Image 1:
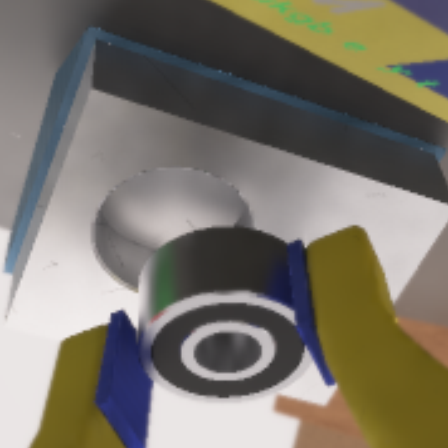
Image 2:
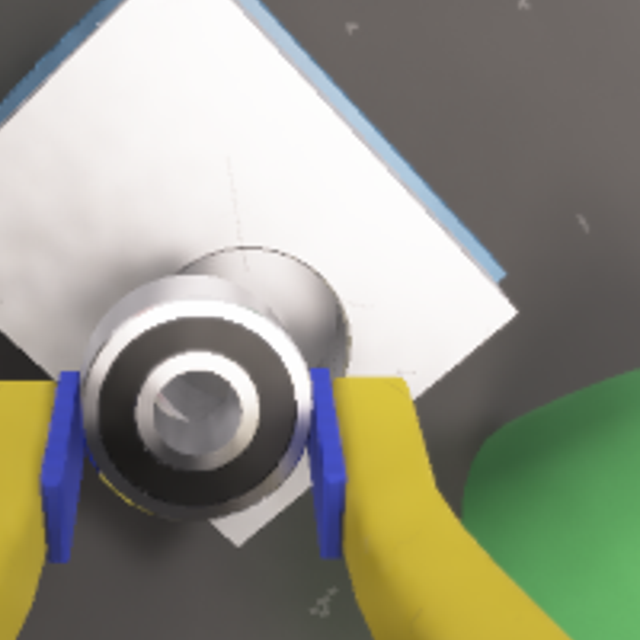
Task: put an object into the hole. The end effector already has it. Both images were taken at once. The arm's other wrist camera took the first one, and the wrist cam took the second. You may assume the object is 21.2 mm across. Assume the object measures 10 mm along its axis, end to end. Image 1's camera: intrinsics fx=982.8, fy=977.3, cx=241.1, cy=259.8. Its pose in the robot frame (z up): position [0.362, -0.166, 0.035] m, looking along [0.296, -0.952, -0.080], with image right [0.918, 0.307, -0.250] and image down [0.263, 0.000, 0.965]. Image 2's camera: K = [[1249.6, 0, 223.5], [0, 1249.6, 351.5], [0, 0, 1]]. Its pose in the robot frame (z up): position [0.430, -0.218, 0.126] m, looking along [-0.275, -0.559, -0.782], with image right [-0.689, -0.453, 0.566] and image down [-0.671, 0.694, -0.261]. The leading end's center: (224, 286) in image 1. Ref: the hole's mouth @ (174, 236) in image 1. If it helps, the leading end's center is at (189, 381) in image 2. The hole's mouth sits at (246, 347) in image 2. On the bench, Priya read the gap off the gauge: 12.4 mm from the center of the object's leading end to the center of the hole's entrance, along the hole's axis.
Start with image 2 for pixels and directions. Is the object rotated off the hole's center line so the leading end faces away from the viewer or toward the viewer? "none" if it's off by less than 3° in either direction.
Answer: away
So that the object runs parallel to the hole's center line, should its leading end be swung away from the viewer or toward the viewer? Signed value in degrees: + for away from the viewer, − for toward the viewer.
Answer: -7
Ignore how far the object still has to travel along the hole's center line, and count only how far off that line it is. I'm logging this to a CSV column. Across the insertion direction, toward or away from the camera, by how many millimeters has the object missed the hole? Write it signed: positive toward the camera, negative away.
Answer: 1.5
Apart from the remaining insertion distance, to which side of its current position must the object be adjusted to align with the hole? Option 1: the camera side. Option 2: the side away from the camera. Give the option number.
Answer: 2
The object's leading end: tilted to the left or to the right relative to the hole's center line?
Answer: left
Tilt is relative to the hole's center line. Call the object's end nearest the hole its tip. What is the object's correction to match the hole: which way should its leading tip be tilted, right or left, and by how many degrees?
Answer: Right, 5 degrees
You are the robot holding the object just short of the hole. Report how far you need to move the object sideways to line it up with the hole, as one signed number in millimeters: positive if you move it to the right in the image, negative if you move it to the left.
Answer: +6.0 mm
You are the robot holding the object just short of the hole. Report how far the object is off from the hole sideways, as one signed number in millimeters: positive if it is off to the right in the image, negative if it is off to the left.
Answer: -6.0 mm
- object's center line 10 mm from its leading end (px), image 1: (227, 349)
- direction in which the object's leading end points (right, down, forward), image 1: [-0.05, -0.73, 0.69]
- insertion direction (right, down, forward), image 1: [-0.07, -0.62, 0.78]
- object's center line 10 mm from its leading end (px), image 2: (197, 411)
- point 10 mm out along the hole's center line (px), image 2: (250, 383)
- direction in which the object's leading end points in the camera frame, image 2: [-0.09, -0.25, 0.96]
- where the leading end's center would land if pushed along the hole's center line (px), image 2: (190, 336)
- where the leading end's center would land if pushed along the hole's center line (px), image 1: (218, 227)
